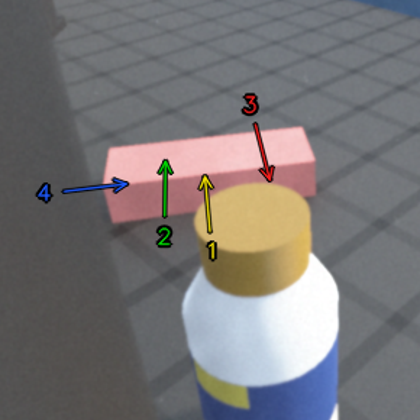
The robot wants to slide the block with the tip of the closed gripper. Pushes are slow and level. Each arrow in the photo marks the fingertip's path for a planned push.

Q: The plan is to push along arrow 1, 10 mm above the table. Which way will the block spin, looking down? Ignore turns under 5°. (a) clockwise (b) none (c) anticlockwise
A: a
